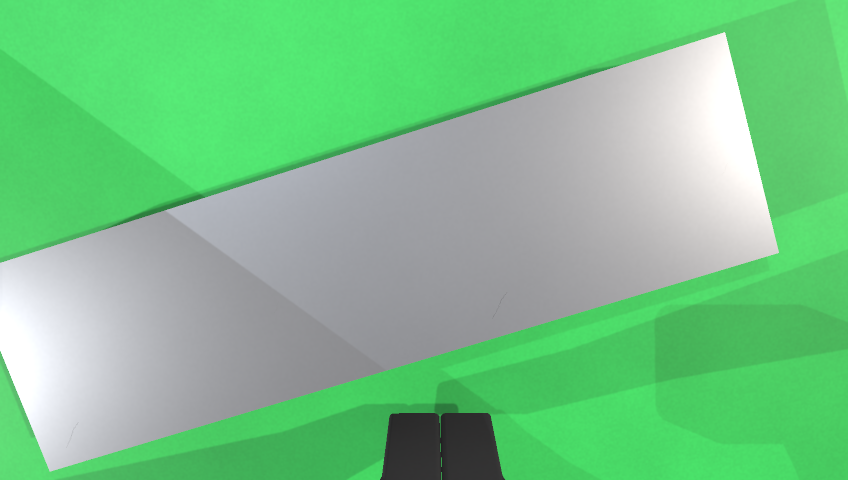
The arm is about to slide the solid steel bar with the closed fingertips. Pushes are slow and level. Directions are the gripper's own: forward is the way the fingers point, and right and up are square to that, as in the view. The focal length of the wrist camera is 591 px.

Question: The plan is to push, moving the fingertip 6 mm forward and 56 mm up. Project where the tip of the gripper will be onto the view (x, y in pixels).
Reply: [438, 157]

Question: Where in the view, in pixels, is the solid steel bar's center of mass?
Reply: [375, 254]

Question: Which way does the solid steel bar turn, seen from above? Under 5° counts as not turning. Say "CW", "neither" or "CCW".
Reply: CCW
